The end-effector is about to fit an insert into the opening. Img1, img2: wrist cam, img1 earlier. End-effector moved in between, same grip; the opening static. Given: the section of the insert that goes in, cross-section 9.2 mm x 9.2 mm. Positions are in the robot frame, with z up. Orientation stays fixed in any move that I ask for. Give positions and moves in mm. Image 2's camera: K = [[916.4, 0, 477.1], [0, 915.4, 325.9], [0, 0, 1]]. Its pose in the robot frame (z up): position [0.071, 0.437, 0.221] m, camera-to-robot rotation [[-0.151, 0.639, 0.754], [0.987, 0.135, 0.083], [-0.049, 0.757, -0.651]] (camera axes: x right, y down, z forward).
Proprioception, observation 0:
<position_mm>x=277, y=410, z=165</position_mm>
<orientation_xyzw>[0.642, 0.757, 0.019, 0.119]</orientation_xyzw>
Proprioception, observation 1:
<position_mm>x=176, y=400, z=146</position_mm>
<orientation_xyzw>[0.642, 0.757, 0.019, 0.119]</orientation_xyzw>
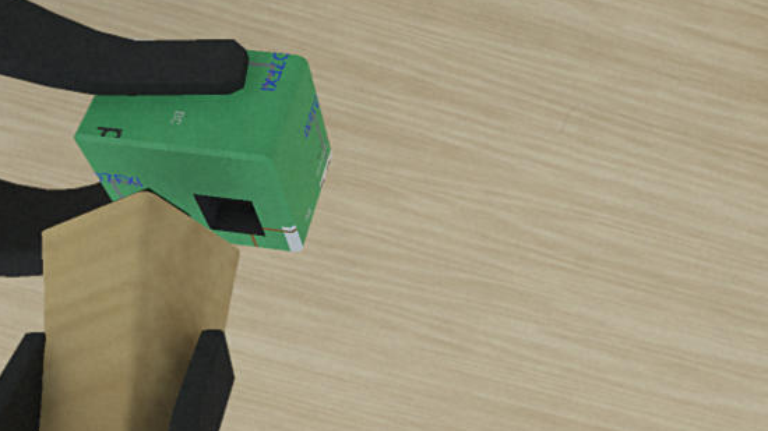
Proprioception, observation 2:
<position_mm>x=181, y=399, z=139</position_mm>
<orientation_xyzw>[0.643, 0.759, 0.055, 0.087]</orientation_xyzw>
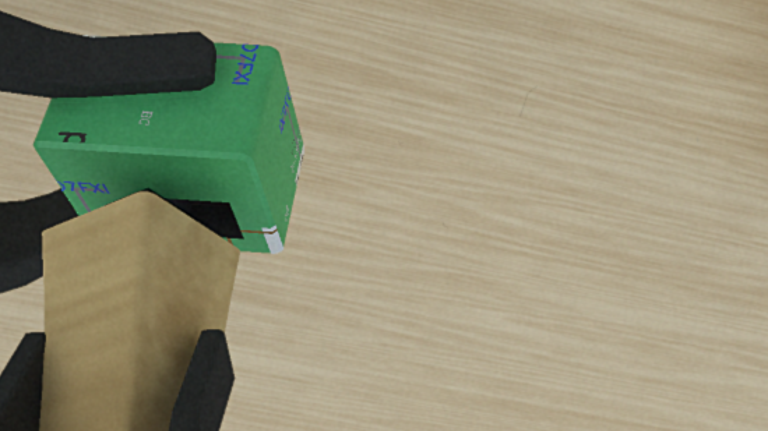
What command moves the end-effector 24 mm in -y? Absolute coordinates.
x=181, y=375, z=139

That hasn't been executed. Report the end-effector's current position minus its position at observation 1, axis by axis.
x=5, y=-1, z=-7

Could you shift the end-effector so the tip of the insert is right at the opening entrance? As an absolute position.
x=183, y=407, z=137
